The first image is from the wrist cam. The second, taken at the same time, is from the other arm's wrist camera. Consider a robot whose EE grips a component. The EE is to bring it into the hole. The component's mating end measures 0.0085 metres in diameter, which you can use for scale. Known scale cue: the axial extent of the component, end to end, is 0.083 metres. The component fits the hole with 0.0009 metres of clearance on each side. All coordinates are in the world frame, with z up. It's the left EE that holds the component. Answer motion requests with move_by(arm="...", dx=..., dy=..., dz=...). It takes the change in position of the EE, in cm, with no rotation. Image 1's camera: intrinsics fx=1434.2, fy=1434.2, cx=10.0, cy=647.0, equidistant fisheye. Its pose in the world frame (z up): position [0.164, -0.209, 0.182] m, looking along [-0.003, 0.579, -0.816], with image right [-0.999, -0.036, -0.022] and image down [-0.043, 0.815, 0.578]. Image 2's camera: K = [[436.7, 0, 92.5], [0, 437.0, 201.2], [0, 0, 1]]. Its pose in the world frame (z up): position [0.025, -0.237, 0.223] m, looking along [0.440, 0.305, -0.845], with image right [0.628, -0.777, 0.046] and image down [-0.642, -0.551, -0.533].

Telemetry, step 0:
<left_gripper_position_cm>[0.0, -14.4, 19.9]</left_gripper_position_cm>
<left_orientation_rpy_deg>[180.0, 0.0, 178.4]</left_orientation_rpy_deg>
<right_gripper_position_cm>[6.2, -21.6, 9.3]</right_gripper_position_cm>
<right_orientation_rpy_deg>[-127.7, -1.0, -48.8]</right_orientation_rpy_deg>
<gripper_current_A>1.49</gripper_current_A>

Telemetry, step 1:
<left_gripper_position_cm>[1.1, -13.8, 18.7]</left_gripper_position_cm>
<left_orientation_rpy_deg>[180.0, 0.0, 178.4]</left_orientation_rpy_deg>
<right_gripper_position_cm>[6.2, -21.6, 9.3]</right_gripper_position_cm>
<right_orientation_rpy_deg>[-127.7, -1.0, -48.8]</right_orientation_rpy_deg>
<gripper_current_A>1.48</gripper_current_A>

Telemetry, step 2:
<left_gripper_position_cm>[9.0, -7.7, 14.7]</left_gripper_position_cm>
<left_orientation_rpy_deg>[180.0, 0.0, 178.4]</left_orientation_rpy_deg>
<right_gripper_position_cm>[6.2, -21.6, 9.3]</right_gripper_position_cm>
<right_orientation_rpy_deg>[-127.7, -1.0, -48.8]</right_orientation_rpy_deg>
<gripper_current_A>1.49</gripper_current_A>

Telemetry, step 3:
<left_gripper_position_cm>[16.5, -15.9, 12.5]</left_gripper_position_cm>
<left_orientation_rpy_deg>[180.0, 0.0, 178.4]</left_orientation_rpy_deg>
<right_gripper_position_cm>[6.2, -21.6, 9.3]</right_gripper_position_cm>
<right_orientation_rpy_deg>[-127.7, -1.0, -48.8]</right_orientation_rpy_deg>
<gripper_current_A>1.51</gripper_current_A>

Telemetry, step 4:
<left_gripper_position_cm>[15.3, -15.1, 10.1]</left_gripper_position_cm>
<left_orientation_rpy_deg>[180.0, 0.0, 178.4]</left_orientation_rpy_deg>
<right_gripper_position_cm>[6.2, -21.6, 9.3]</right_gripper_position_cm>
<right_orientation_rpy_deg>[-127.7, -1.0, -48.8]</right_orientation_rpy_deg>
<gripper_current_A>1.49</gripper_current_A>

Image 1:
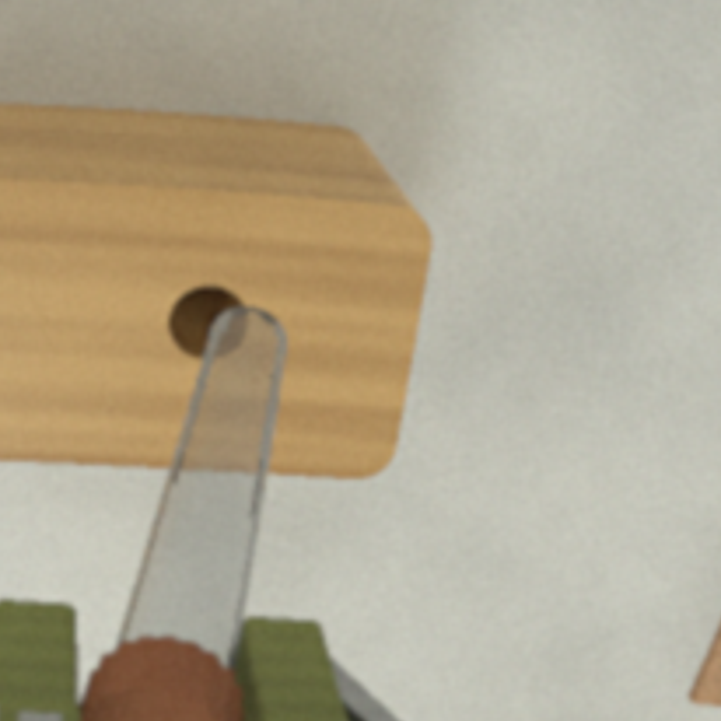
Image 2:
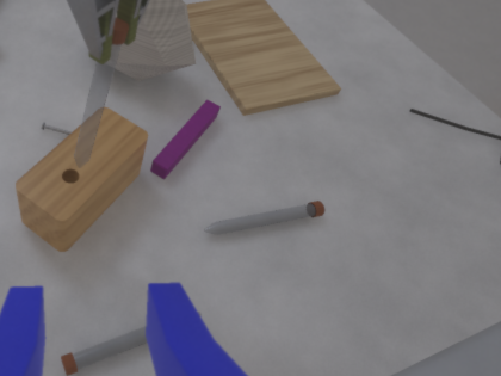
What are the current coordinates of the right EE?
[6.2, -21.6, 9.3]
